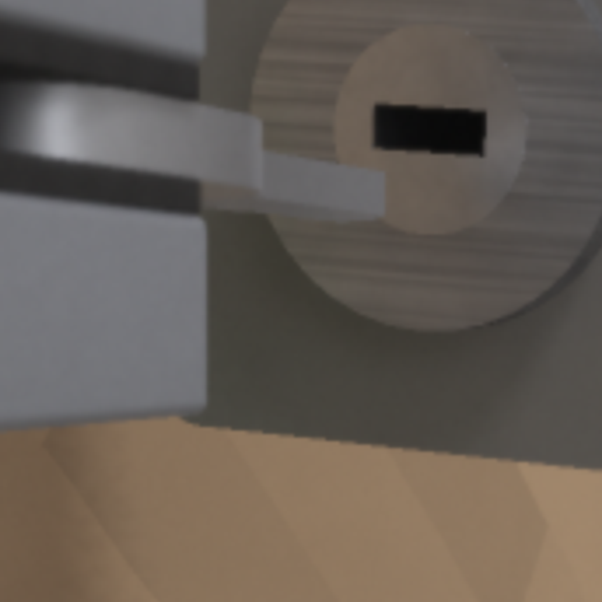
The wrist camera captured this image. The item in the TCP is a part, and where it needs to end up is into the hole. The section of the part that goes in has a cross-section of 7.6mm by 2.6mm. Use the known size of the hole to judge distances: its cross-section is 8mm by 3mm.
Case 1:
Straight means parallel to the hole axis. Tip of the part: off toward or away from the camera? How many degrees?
Toward, 5°
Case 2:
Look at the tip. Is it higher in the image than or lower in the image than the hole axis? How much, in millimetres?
lower, 4.4 mm
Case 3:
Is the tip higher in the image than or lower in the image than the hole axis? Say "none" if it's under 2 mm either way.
lower
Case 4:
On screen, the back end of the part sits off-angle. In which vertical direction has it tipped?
Up
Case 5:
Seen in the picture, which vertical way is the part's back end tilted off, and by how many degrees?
Up, 5°
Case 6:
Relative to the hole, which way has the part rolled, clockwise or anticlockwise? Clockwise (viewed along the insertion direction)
anticlockwise
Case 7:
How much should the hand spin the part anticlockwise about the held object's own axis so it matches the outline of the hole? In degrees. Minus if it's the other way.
-6
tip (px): (355, 200)
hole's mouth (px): (429, 129)
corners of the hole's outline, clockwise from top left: (374, 103), (487, 110), (484, 157), (372, 148)
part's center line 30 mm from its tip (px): (35, 151)
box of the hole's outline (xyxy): [372, 103, 487, 157]
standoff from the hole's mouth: 9.9 mm
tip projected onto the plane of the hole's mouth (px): (424, 198)
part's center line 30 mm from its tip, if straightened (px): (76, 204)
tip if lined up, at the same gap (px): (360, 126)
